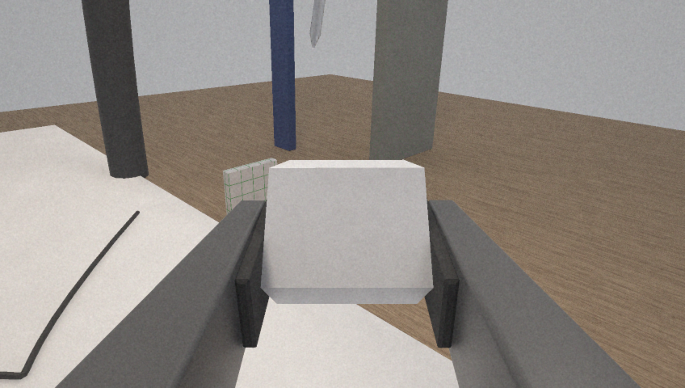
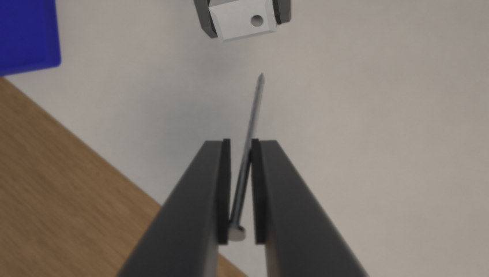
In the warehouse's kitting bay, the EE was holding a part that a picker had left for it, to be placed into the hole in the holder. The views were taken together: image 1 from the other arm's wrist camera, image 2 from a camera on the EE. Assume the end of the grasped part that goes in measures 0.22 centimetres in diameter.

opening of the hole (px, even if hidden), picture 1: [316, 174]
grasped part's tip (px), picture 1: [313, 48]
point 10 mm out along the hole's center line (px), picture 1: [317, 120]
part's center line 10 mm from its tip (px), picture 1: [319, 6]
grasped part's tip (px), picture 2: [262, 72]
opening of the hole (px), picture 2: [257, 21]
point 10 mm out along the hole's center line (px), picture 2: [256, 35]
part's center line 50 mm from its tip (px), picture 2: [234, 224]
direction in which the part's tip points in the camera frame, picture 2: [0.14, -0.70, 0.70]
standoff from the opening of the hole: 28 mm
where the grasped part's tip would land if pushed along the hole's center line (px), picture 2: [262, 28]
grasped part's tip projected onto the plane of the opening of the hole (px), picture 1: [308, 181]
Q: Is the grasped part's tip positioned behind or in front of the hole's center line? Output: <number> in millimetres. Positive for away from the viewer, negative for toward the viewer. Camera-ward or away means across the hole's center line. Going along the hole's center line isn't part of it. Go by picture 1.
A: 3
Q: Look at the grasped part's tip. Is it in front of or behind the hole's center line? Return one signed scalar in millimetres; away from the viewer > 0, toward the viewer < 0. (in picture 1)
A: 3
